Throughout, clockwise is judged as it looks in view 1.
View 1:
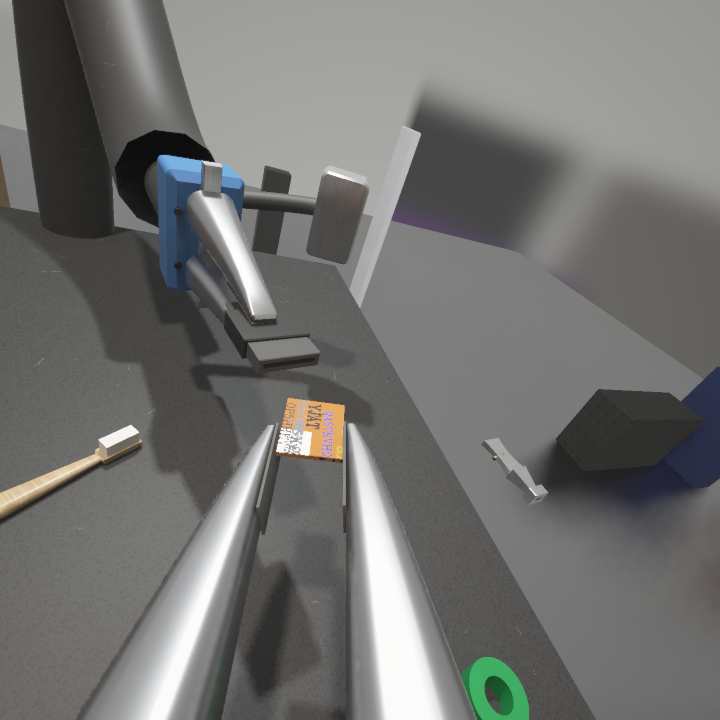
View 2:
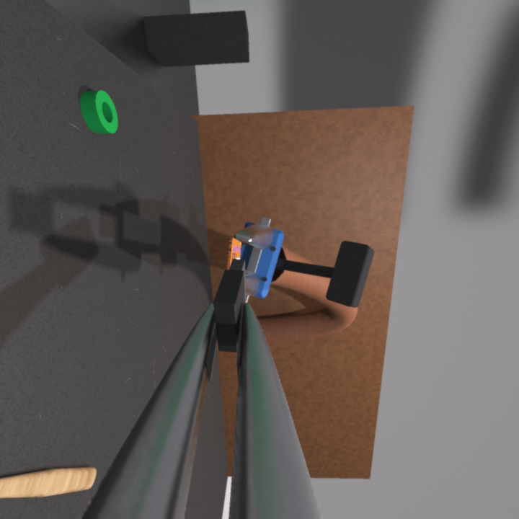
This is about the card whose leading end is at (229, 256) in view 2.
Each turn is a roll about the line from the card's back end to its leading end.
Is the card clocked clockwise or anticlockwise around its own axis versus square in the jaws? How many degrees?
10° clockwise
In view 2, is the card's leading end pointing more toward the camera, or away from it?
Toward
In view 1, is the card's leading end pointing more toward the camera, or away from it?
Away
